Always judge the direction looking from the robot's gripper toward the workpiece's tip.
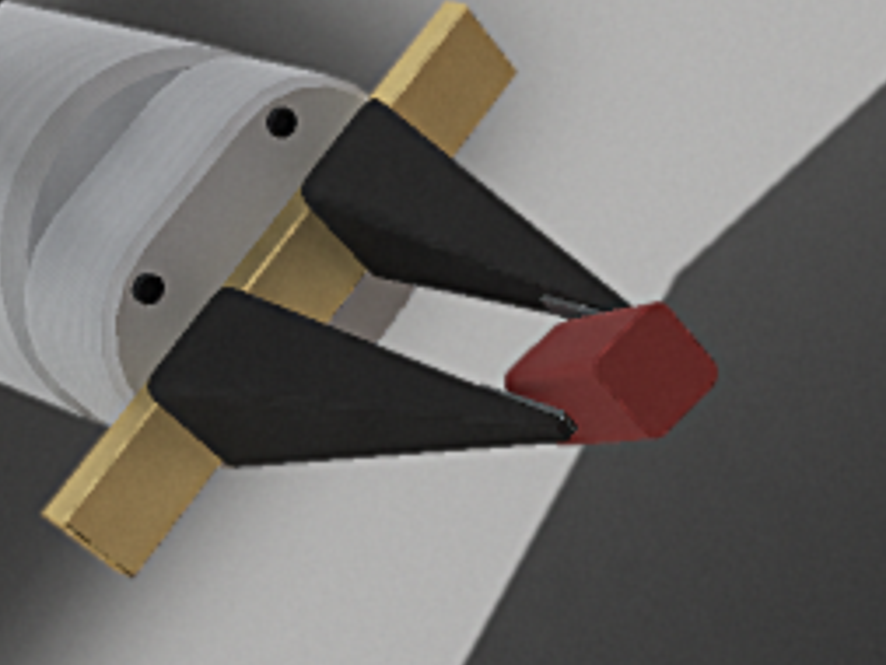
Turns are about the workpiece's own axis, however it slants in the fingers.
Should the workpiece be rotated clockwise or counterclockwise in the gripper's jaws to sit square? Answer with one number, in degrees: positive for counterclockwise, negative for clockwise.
-10
